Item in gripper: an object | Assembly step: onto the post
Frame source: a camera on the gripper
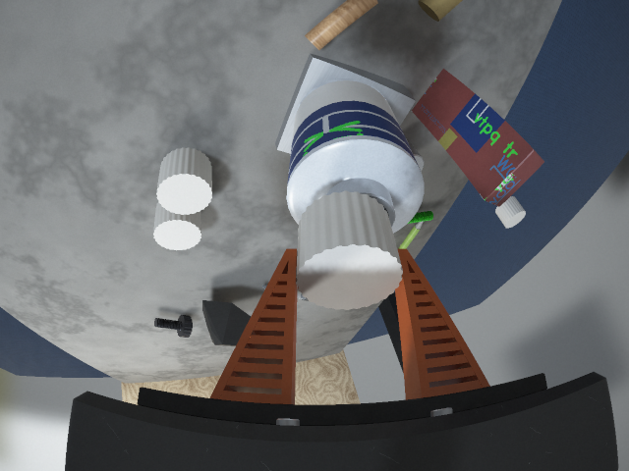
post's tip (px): [359, 221]
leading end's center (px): [344, 228]
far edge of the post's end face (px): [361, 243]
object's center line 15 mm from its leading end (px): [347, 257]
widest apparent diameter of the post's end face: 70 px
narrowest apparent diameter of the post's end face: 48 px
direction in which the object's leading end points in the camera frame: [0.00, -0.70, 0.72]
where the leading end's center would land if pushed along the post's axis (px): [343, 221]
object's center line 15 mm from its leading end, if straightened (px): [347, 259]
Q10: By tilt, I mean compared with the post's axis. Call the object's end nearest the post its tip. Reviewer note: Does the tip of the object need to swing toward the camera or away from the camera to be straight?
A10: The tip needs to swing 4° toward the camera.
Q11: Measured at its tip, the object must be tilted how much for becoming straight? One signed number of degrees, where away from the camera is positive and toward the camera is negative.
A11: -4°
